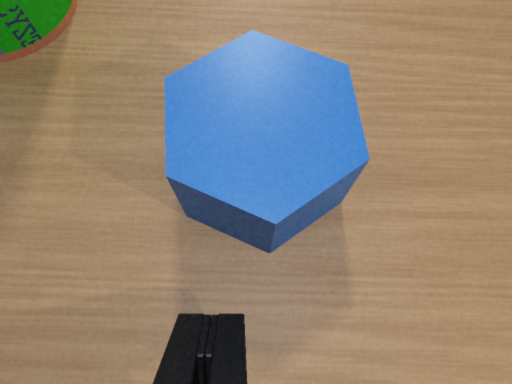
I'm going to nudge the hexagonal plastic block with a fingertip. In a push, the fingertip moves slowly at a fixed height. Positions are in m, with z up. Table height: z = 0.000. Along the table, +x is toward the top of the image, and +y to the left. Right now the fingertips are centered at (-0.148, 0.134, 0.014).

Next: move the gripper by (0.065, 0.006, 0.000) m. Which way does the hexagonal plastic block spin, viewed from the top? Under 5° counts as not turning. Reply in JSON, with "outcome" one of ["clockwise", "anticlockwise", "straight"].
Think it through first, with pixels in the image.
The push goes from (211, 333) to (203, 165).
In the image, it goes mostly up.
The center of mass is at (261, 146). Projected to the push's height, it's at (260, 154).
The push's line passes left of the center of mass.
Pushing up, left of the center of mass, turns it clockwise.
Answer: {"outcome": "clockwise"}
